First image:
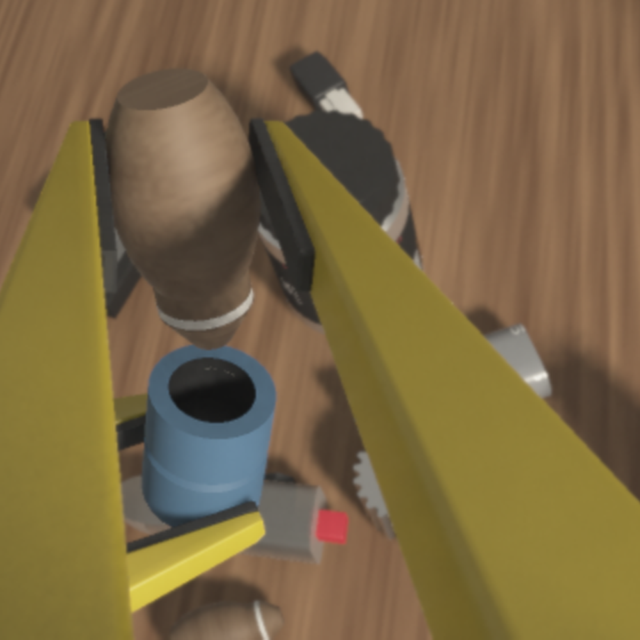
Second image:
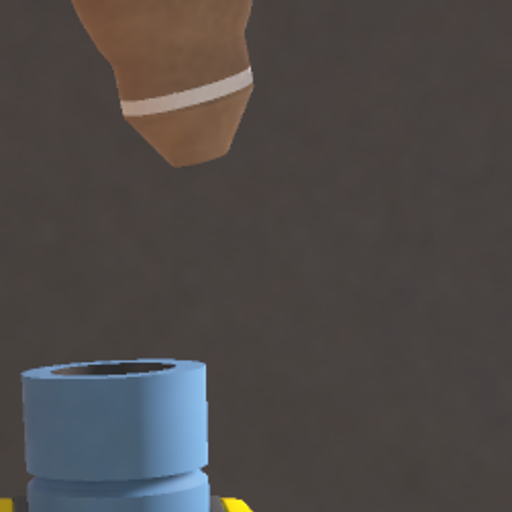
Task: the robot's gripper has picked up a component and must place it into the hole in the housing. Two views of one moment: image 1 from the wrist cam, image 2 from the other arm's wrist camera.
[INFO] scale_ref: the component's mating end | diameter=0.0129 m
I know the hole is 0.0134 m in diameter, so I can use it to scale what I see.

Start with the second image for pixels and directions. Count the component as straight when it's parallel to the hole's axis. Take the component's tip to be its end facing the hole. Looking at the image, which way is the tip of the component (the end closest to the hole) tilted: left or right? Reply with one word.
right
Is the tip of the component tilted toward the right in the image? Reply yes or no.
yes
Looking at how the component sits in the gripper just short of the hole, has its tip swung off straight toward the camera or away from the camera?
Its tip has swung 12° away from the camera.
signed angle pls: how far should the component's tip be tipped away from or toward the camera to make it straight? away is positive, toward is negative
-12°
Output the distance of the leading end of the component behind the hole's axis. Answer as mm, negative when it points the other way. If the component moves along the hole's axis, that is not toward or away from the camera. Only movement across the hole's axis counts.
-3.6
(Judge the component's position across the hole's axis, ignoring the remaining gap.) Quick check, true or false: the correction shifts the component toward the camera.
False
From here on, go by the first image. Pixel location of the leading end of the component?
(212, 336)
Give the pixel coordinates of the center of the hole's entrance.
(212, 389)
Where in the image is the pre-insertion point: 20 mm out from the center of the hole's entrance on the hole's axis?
(223, 292)
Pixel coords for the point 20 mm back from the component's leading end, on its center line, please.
(187, 212)
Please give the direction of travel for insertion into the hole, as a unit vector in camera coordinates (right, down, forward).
[-0.02, 0.81, 0.59]
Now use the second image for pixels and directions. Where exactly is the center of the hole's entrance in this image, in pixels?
(112, 368)
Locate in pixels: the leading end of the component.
(199, 158)
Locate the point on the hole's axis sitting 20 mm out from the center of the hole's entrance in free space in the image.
(105, 175)
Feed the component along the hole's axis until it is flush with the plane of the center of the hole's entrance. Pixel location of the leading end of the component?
(204, 367)
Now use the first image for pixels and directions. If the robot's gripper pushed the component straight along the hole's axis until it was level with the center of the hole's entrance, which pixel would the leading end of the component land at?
(200, 439)
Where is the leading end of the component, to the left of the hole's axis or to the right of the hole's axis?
left
